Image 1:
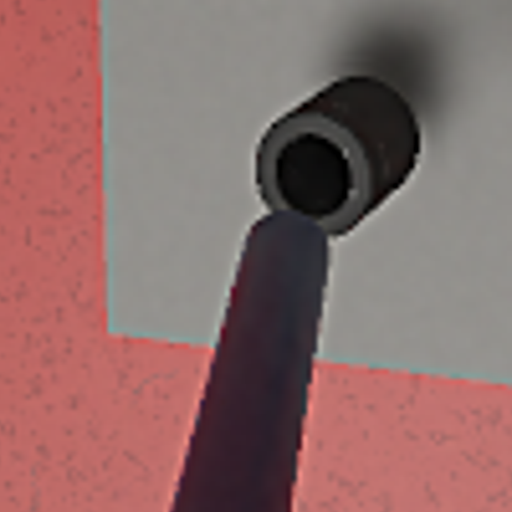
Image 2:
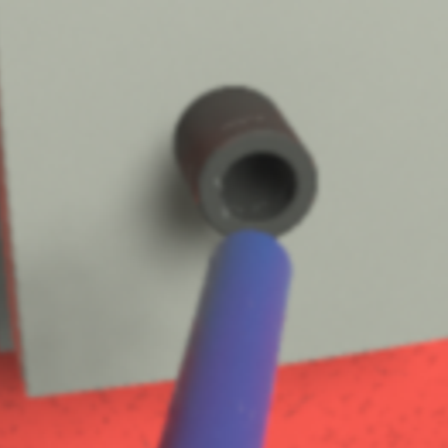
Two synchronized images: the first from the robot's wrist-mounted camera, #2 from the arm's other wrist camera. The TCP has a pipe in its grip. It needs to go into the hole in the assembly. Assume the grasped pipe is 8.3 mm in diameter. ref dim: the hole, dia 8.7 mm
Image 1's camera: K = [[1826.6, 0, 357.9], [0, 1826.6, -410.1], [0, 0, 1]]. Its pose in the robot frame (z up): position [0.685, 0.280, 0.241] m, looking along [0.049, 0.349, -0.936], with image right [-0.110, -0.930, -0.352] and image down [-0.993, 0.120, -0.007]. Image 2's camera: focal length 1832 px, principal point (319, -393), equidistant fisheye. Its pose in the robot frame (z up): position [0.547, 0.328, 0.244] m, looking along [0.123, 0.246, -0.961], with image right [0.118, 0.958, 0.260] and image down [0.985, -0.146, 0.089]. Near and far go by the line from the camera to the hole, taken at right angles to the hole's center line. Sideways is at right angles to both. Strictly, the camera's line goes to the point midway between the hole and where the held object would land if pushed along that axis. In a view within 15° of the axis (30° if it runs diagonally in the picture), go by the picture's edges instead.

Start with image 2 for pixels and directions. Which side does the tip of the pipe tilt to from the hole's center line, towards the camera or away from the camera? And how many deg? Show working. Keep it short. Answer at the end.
Tip at (250, 269)
30 mm back along its center line: (220, 405)
If it were straight, that would be at (330, 415)
The difference has a component of 52.3 px towards the camera
At about 9.78 px/mm, that's 52.3 / 9.78 = 5.3 mm
Its rear end leans asin(5.3 / 30) = 10° that way, so its tip points away from the camera
=> 10° away

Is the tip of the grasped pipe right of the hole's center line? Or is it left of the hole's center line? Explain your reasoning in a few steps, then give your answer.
Tip at (250, 269), hole at (259, 188)
Gap along the axis ≈ 21.0 mm
Pushed straight in, it lands at (207, 188)
Its miss has a component of 45.5 px left
Scale that way ≈ 9.05 px/mm
Offset = 45.5 / 9.05 = 5.0 mm
=> left

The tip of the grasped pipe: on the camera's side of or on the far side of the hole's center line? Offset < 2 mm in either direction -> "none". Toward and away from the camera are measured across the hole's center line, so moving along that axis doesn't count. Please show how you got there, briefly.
Image 2: tip at (250, 269), hole at (259, 188)
Image 1: tip at (286, 253), hole at (312, 175)
Let g be the gap along the axis, d the offset away from image 2's camera, and s the offset to the right in image 2
s ≈ -5.0 mm
In image 2 it looks 6.5 mm out along the axis: 0.45 g + 0.89 d + 0.02 s = 6.5
In image 1 it looks 6.1 mm out along the axis: 0.47 g - 0.22 d + 0.86 s = 6.1
Solving: g = 20.7 mm, d = -3.1 mm
=> camera's side

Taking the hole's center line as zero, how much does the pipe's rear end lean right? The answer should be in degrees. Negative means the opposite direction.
-15

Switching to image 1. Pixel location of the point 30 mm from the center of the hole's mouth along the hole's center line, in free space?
(189, 271)

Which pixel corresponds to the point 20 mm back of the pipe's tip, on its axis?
(266, 350)

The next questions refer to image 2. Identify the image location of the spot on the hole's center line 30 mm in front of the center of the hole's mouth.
(331, 306)

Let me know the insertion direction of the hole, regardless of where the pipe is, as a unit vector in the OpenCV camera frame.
[-0.26, -0.09, 0.96]

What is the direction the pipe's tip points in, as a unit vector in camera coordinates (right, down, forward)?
[0.05, -0.04, 1.00]

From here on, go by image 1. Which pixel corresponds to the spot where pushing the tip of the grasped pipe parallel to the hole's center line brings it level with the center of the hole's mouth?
(364, 187)
